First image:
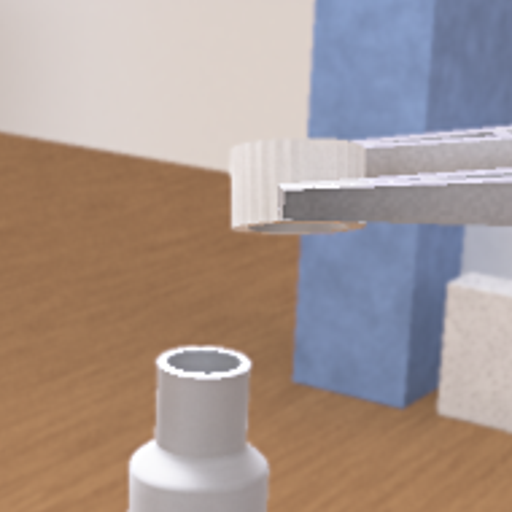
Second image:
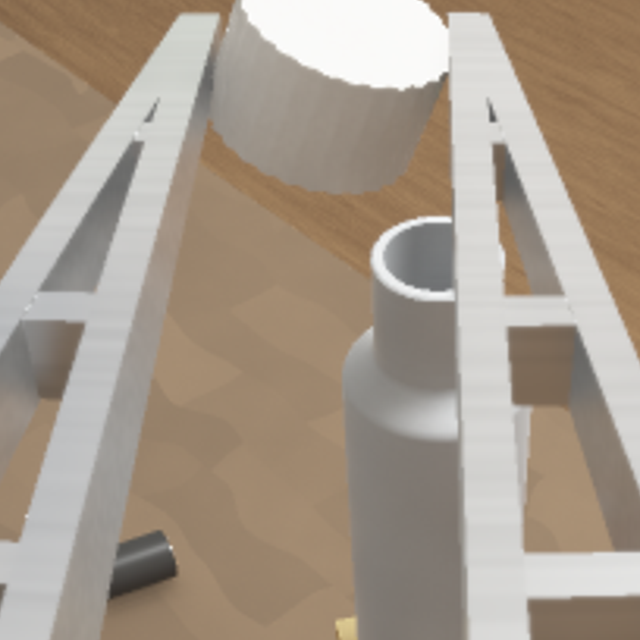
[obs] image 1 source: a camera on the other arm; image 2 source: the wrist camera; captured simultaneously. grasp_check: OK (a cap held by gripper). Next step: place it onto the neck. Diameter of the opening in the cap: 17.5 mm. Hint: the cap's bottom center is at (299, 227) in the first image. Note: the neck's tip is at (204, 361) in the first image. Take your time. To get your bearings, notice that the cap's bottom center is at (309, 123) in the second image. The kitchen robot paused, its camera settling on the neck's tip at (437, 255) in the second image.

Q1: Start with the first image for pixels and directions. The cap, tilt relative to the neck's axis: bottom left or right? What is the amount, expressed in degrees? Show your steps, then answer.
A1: Bottom at (299, 227)
10 mm back along its center line: (298, 169)
If it were straight, that would be at (302, 169)
The difference has a component of 3.9 px left
At about 5.94 px/mm, that's 3.9 / 5.94 = 0.7 mm
Its top leans asin(0.7 / 10) = 4° that way, so its bottom points right
So: 4 degrees right
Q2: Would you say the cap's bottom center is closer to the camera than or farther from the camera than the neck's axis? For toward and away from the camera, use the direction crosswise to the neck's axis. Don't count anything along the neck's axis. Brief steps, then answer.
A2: The first image: bottom at (299, 227), neck at (204, 361)
The second image: bottom at (309, 123), neck at (437, 255)
Let g be the gap along the axis, d the offset away from the first image's camera, and s the offset to the right in the first image
s ≈ 15.3 mm
In the first image it looks 23.0 mm out along the axis: 0.95 g + 0.32 d - 0.01 s = 23.0
In the second image it looks -13.5 mm across the axis (right is positive): 0.97 d - 0.22 s = -13.5
Solving: g = 27.9 mm, d = -10.4 mm
So: closer
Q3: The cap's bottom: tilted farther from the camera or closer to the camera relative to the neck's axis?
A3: closer
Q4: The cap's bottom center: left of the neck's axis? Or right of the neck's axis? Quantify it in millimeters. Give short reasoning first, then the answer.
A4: Bottom at (299, 227), neck at (204, 361)
Gap along the axis ≈ 27.9 mm
Pushed straight on, it lands at (290, 384)
Its miss has a component of 86.9 px right
Scale that way ≈ 5.69 px/mm
Offset = 86.9 / 5.69 = 15.3 mm
So: 15.3 mm right
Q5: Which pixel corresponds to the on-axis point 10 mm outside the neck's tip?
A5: (206, 307)
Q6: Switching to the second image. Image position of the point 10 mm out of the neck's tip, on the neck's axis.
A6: (438, 190)
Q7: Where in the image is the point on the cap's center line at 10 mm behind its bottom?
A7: (338, 46)
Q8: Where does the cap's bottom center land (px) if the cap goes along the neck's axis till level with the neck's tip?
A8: (321, 322)
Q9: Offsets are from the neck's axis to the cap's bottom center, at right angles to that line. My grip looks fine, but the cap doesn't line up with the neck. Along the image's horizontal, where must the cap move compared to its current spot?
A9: To the right of it.
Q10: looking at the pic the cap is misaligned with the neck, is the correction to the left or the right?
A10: to the right
